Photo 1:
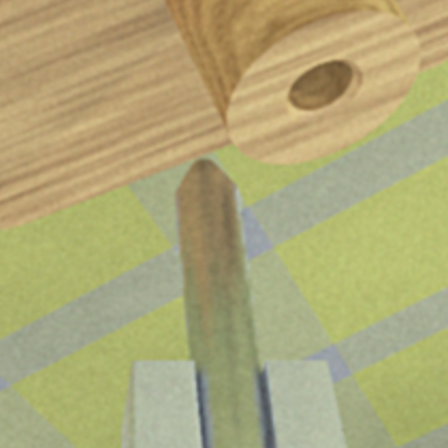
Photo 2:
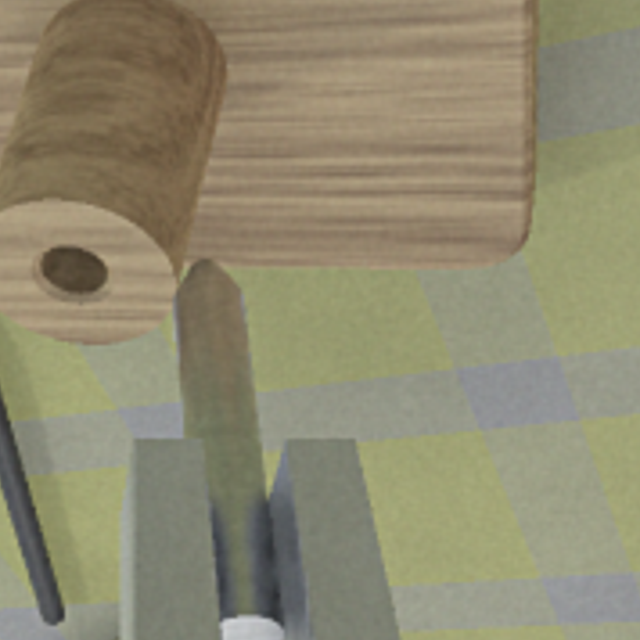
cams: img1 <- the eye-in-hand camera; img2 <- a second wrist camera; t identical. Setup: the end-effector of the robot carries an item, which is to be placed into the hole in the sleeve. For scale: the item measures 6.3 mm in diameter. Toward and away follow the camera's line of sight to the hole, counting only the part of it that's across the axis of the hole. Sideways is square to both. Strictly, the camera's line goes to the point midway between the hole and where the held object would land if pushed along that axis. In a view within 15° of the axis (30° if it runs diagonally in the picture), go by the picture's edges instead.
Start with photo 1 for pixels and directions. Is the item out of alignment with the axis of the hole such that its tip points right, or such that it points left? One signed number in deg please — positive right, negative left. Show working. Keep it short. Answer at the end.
Tip at (202, 167)
30 mm back along its center line: (231, 424)
If it were straight, that would be at (316, 414)
The difference has a component of 78.2 px left
At about 11.66 px/mm, that's 78.2 / 11.66 = 6.7 mm
Its rear end leans asin(6.7 / 30) = 13° that way, so its tip points right
=> 13
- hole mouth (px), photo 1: (323, 91)
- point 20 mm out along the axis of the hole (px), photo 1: (406, 247)
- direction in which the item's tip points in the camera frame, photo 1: [0.00, -0.84, 0.54]
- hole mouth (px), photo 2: (72, 275)
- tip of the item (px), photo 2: (204, 268)
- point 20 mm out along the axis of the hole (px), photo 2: (23, 446)
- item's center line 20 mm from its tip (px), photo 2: (223, 452)
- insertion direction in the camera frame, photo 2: [0.25, -0.82, 0.52]
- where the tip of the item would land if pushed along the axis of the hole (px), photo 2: (206, 256)
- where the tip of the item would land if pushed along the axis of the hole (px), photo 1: (198, 157)
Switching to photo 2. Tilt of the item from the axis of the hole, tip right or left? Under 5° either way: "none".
left
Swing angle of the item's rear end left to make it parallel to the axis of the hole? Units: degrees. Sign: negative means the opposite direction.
14
